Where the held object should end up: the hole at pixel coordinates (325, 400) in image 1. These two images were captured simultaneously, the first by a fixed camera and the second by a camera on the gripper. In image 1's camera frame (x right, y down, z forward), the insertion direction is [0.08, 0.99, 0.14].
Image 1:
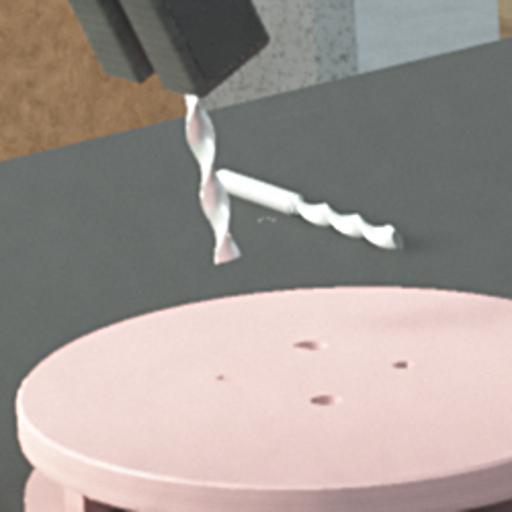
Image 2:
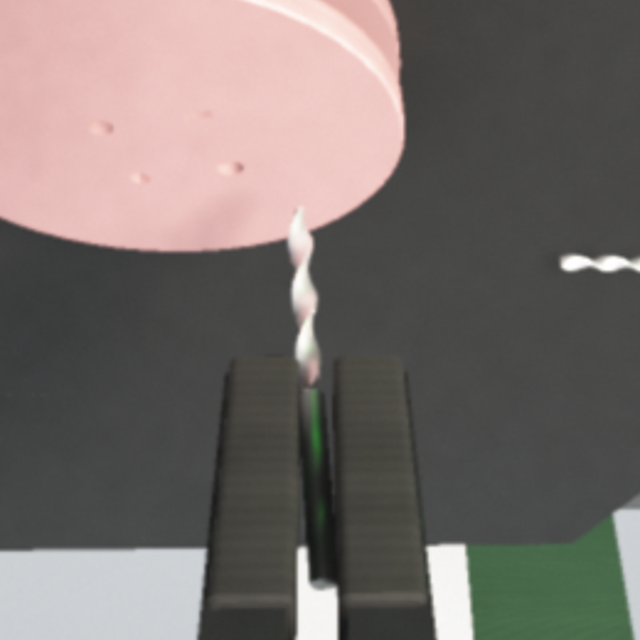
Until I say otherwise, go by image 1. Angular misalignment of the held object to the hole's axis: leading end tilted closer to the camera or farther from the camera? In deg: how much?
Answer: farther, 1 deg

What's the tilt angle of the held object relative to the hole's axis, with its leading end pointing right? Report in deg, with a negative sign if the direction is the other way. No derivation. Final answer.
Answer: 8

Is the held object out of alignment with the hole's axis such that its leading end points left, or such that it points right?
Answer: right

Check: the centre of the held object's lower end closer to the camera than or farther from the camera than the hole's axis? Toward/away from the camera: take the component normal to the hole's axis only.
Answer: farther

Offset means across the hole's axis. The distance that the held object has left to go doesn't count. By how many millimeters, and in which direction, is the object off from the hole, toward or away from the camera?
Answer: 27.6 mm away from the camera

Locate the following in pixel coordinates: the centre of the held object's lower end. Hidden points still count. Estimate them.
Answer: (227, 258)

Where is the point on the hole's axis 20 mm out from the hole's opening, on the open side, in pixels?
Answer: (314, 238)

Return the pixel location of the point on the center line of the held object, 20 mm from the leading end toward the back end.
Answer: (195, 109)

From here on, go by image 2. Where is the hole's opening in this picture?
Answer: (100, 127)

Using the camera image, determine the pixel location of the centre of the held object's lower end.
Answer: (298, 214)

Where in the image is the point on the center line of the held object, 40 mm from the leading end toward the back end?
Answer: (318, 497)

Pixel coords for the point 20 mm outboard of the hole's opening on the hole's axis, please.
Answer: (81, 255)

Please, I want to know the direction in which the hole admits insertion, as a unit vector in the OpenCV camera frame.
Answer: [-0.01, -0.83, 0.56]

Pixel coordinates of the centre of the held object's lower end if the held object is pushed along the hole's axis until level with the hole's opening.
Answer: (298, 154)

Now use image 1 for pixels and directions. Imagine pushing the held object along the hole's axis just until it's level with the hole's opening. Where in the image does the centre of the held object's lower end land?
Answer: (233, 334)
